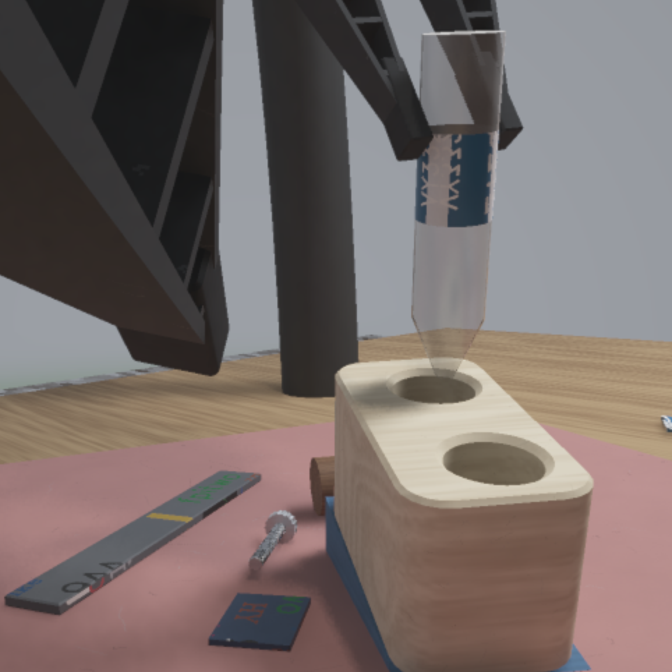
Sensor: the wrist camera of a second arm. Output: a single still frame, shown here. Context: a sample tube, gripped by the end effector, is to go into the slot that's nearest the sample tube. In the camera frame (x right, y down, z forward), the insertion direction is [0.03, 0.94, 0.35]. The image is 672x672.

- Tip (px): (444, 375)
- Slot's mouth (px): (433, 384)
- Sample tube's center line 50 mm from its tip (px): (453, 221)
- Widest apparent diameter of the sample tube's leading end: 18 px
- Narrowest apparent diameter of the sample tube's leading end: 7 px
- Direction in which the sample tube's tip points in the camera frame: [0.04, 0.92, 0.38]
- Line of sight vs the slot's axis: 68 degrees
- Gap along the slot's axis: 1 mm
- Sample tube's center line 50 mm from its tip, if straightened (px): (453, 220)
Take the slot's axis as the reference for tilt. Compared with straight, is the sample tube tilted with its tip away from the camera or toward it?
It's tilted with its tip away from the camera.
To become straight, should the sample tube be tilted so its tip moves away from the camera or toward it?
It should be tilted so its tip moves toward the camera.
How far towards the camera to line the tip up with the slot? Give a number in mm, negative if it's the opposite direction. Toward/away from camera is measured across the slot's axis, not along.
+5
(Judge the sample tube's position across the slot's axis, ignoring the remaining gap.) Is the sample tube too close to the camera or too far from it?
Too far
